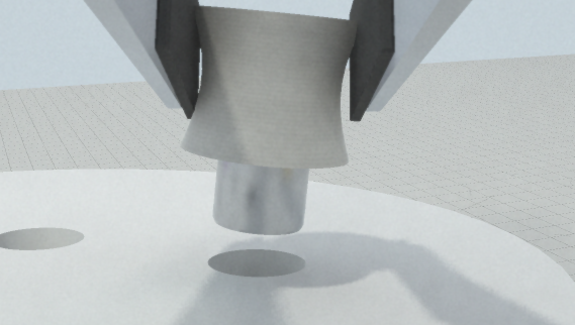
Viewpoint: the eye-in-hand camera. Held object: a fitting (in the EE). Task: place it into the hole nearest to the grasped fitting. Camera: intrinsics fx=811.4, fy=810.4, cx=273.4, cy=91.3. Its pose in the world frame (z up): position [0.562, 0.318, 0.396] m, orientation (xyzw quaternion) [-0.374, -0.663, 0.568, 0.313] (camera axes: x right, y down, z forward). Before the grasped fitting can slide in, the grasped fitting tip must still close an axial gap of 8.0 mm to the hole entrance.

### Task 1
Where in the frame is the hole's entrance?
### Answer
[257, 262]
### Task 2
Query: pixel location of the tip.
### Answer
[257, 223]
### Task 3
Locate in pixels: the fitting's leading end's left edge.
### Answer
[214, 219]
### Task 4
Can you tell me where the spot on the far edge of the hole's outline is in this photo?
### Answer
[257, 249]
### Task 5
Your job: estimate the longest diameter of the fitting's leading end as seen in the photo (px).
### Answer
87
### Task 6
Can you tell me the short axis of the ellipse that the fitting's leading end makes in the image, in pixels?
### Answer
21
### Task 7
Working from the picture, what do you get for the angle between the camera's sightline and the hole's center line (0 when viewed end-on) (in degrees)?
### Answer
74.0
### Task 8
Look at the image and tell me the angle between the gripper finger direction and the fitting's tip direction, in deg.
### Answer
71.2
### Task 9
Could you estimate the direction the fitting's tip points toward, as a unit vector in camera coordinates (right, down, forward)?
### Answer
[-0.10, 0.99, 0.08]
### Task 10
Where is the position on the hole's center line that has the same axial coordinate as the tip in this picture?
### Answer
[257, 213]
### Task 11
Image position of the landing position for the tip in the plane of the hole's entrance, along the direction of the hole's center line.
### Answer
[256, 275]
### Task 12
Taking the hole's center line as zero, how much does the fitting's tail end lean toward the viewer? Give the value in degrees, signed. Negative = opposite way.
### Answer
+0.5
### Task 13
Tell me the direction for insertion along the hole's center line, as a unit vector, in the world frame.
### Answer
[0.09, 0.02, -1.00]
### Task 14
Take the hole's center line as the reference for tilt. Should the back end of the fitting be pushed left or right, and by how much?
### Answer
Left, 4.5°
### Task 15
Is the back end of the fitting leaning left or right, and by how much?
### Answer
Right, 4.5°
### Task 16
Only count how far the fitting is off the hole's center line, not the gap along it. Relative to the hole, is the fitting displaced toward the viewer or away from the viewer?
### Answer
Toward the viewer
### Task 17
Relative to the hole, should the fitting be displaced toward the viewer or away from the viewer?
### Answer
Away from the viewer
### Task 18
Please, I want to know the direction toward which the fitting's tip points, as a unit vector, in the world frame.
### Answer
[0.13, -0.05, -0.99]
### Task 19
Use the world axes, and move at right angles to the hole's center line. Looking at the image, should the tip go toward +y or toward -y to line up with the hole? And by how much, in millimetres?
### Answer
3.8 mm -y
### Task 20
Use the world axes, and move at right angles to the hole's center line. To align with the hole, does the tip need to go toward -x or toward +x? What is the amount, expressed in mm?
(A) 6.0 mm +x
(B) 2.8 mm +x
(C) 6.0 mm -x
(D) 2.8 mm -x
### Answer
C
